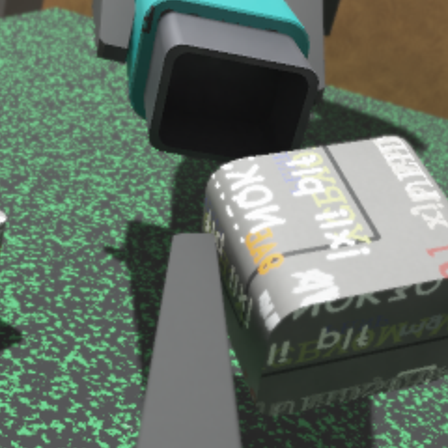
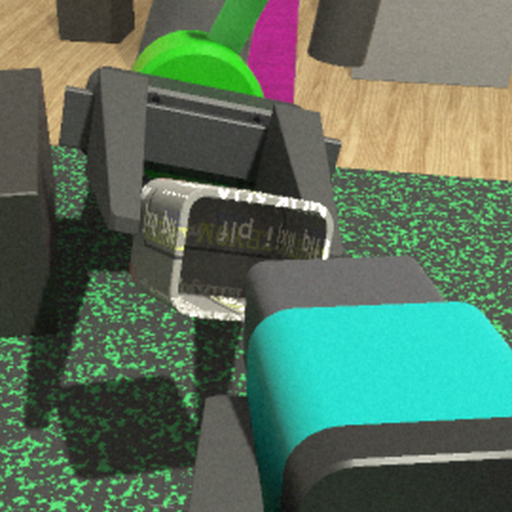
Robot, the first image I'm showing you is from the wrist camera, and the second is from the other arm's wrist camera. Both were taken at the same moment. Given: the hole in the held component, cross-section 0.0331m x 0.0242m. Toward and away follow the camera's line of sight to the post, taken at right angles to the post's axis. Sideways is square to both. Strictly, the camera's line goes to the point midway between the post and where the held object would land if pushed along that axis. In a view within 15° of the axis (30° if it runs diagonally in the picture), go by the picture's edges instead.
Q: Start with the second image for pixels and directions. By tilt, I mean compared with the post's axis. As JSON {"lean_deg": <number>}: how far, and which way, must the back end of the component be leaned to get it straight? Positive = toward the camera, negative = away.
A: {"lean_deg": 7}
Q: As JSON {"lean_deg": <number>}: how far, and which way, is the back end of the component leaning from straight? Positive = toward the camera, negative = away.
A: {"lean_deg": -7}
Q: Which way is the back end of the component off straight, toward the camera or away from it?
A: Away from the camera, by 7°.
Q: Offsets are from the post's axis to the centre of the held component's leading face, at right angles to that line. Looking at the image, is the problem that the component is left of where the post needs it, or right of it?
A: It's left of it.
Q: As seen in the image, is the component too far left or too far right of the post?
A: Too far left
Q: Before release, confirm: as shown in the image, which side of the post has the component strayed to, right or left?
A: Left
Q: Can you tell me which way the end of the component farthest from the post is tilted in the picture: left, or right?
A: Left
